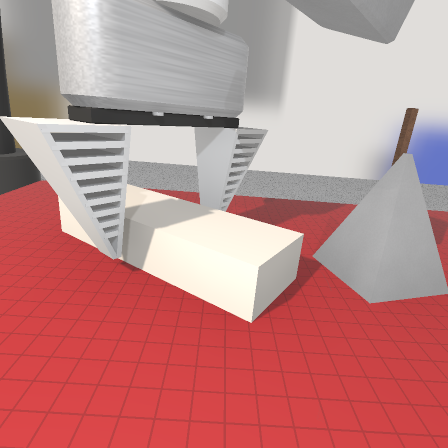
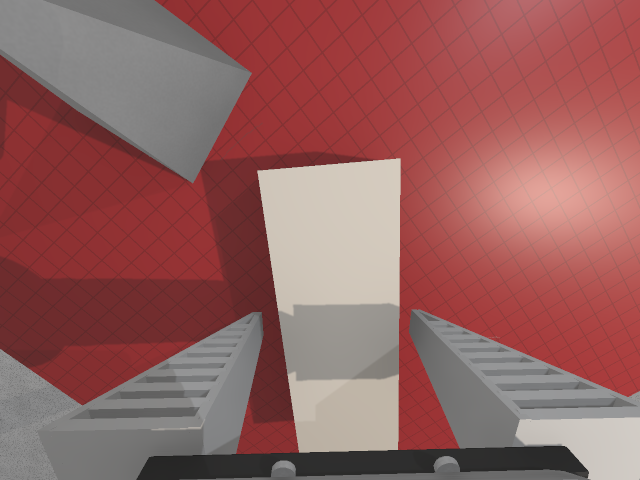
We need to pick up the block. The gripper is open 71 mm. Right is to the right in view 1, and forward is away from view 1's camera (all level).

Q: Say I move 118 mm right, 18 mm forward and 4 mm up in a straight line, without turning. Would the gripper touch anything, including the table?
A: Yes.
